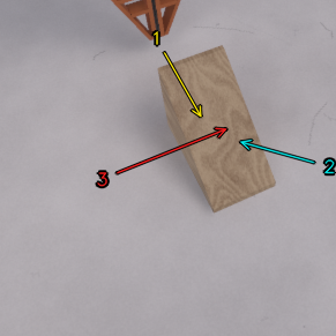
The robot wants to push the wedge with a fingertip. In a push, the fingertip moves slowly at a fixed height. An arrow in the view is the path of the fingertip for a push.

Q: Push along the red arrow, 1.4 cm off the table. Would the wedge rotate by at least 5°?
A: Yes
